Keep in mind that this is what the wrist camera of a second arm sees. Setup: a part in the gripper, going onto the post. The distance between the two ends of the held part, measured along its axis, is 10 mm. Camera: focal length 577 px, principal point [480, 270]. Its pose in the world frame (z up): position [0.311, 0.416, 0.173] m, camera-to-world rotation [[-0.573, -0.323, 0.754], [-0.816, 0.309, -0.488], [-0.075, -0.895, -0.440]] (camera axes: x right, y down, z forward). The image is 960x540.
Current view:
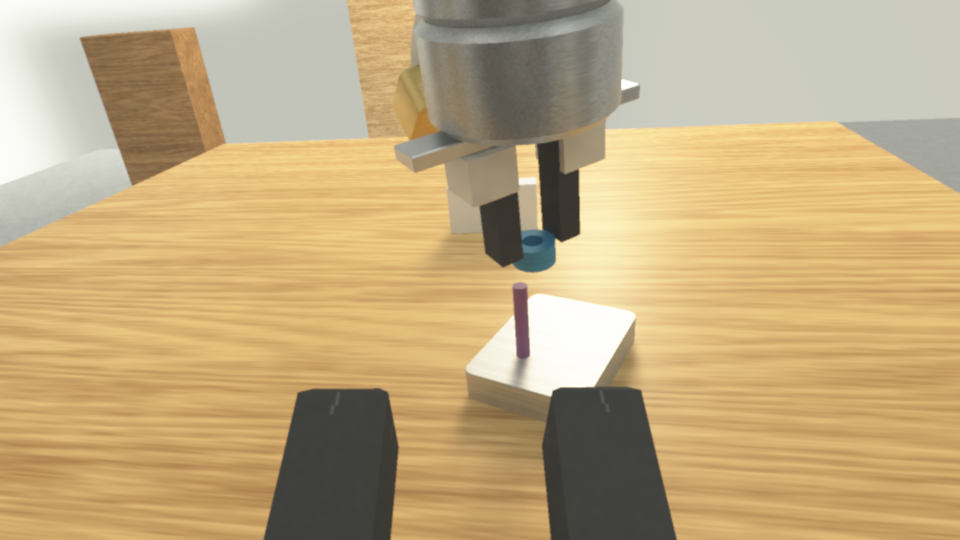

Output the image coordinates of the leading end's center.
[534, 260]

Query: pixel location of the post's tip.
[519, 285]

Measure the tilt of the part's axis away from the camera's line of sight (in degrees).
57°

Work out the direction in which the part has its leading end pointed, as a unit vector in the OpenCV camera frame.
[0.11, 0.83, 0.55]

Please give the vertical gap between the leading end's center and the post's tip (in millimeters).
11.5 mm

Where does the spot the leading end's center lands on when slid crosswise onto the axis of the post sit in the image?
[518, 262]

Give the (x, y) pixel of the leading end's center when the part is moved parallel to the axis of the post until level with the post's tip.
[535, 284]

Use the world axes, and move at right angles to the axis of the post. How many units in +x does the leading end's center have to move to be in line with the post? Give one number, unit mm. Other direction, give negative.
+3.5

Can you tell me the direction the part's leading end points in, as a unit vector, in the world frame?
[0.08, -0.11, -0.99]

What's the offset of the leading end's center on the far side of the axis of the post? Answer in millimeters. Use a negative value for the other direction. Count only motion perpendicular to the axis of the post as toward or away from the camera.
+0.9

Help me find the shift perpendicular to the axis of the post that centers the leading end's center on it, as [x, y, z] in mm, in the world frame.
[3.5, 5.9, 0.0]

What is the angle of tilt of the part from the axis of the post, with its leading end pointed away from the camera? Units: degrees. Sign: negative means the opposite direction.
+8

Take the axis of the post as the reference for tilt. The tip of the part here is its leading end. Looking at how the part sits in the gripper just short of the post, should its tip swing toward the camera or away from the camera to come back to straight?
Its tip should swing 8° toward the camera.

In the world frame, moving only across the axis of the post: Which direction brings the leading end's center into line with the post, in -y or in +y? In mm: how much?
+y, 5.9 mm

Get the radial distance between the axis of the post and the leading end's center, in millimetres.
6.8 mm
